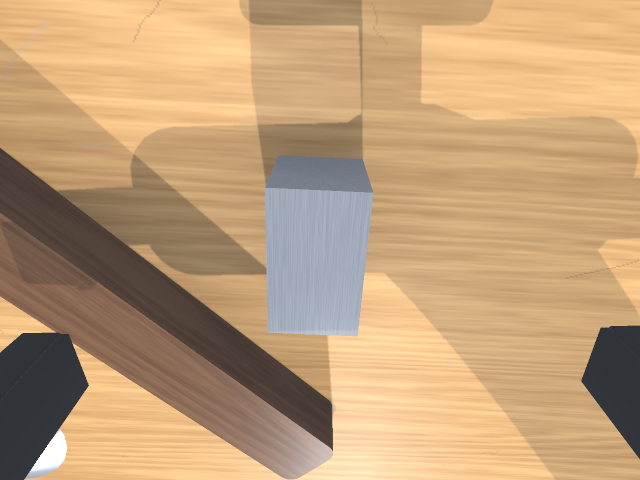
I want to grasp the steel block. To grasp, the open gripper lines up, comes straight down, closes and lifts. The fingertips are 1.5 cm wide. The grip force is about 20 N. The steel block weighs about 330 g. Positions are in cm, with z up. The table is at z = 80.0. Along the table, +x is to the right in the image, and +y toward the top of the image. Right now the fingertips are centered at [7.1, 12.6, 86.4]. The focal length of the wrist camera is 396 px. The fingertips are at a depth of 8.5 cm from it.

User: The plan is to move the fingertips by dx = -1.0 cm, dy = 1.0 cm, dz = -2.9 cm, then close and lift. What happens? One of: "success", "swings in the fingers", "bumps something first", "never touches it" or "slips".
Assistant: never touches it

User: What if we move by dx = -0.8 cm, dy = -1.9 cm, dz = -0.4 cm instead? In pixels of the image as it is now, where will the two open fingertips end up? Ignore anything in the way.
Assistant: [77, 406] and [524, 403]
